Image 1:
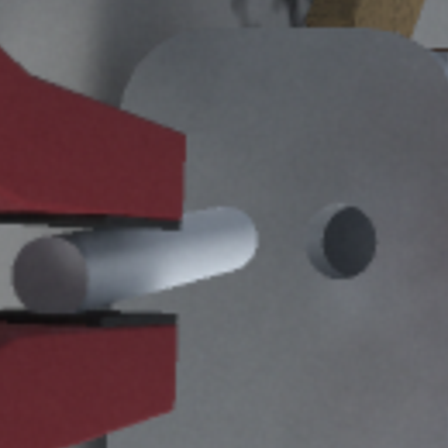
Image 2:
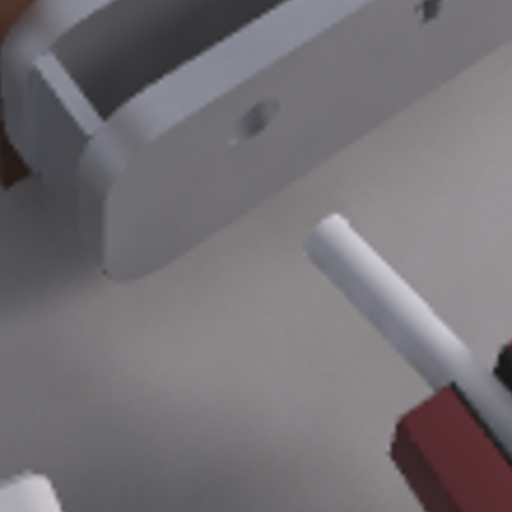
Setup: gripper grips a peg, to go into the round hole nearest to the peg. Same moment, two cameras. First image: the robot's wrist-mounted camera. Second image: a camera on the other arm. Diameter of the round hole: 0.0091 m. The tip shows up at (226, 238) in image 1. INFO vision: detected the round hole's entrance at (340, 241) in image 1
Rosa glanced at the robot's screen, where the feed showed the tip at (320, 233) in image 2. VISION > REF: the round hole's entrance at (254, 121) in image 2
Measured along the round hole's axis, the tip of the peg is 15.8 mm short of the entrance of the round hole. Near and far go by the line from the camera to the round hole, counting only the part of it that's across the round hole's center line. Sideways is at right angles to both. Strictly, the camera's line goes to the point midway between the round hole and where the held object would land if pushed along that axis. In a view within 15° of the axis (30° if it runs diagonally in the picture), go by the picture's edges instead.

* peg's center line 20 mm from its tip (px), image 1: (151, 255)
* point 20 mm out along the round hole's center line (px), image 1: (280, 240)
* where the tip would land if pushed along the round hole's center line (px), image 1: (278, 239)
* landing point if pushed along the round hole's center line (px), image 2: (252, 147)
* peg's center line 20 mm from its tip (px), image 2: (423, 340)
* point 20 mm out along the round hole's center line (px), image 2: (343, 231)
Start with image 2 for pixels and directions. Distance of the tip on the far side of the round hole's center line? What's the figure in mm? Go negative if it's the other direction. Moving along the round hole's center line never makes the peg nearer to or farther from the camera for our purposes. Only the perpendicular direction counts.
7.5
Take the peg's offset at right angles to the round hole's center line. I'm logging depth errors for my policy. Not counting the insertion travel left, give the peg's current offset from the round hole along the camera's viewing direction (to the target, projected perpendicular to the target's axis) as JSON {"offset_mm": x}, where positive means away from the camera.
{"offset_mm": 7.5}
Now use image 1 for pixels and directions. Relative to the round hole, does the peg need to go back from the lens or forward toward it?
Forward toward the lens, 7.9 mm.
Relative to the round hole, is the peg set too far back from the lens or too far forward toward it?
Too far back from the lens, 7.9 mm.
